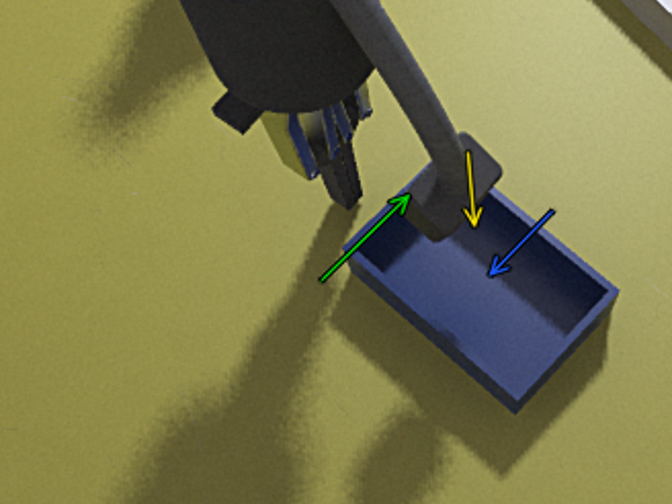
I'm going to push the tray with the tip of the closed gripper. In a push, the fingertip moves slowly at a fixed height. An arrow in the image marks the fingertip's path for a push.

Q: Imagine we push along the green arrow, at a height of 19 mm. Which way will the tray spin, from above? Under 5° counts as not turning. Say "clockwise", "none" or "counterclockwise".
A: clockwise
